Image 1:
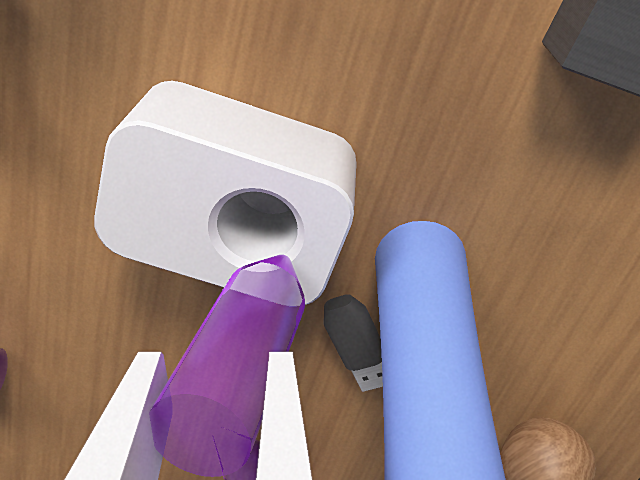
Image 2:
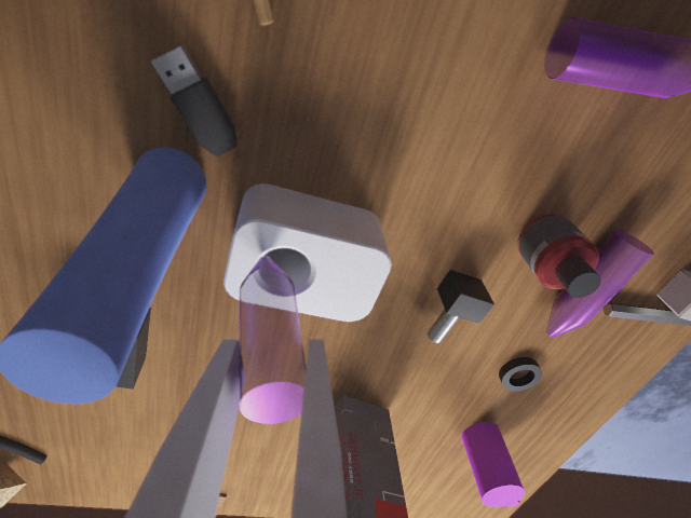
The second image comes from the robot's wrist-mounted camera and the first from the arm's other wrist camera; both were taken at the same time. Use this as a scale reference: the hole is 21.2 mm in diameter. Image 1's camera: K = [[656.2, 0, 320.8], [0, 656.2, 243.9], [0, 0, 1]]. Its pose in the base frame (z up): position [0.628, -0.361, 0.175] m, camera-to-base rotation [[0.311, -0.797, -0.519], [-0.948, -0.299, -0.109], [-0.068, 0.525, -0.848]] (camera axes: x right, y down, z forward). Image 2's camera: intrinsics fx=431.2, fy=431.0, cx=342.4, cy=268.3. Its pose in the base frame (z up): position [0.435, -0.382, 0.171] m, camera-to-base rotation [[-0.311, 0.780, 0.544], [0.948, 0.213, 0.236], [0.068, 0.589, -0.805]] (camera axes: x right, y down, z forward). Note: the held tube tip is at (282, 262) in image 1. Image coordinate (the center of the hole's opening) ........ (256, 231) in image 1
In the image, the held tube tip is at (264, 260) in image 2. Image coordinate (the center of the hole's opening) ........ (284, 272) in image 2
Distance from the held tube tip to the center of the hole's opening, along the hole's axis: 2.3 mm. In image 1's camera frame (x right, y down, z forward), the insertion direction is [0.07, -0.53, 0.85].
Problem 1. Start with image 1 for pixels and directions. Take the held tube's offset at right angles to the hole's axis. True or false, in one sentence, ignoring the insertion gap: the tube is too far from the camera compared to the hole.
True, it is too far from the camera.

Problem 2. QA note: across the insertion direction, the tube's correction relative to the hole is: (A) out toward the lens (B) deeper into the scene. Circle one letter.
A

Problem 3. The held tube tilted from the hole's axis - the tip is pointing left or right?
Right

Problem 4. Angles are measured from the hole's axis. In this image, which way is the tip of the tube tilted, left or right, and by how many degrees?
Right, 7 degrees

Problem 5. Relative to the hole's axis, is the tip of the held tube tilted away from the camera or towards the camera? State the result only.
Away

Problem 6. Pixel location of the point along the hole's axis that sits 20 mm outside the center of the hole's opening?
(243, 275)

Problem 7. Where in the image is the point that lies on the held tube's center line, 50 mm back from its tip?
(222, 387)

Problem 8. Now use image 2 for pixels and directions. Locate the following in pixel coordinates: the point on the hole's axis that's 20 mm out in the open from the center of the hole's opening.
(282, 305)

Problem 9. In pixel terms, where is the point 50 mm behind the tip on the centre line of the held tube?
(272, 364)

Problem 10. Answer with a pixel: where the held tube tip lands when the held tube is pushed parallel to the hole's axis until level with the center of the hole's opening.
(265, 257)

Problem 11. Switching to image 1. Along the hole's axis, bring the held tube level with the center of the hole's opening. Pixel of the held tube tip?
(283, 257)

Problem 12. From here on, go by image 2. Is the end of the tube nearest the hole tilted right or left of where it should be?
left

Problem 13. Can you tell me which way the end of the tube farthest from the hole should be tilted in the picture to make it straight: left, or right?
Left
